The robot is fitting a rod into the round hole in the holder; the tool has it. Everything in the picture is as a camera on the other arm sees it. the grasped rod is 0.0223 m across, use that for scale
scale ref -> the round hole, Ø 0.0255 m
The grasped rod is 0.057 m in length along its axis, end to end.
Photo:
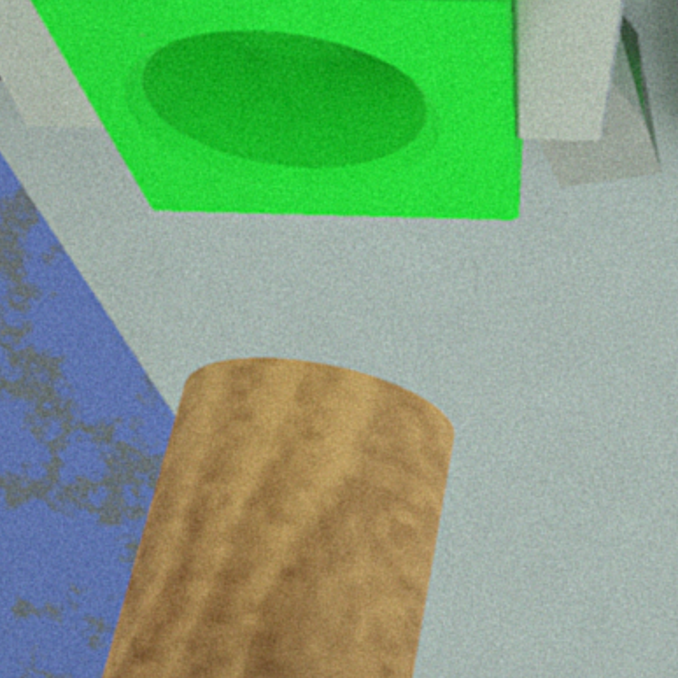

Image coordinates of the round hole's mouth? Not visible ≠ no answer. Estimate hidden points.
(284, 115)
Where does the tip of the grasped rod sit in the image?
(320, 415)
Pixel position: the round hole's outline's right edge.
(424, 133)
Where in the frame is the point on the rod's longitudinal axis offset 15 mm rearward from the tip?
(278, 598)
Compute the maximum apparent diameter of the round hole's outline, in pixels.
288 px
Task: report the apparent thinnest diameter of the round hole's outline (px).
135 px
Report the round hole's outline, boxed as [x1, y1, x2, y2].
[140, 39, 425, 179]
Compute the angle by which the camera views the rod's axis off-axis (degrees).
70°
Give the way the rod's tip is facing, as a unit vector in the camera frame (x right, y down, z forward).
[0.12, -0.85, 0.51]
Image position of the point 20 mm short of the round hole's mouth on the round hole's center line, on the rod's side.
(256, 323)
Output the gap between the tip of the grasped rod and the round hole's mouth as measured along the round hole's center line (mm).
27 mm
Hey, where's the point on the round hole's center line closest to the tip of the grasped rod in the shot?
(244, 408)
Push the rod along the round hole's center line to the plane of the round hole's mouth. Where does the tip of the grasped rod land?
(352, 123)
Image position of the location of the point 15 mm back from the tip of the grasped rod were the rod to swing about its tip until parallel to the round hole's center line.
(299, 602)
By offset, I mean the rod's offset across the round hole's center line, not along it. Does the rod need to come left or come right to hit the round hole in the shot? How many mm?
Left, 6 mm
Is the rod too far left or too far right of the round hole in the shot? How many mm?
Right, 6 mm
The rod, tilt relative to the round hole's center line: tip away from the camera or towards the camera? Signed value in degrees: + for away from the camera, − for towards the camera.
3
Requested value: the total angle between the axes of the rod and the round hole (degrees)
7°
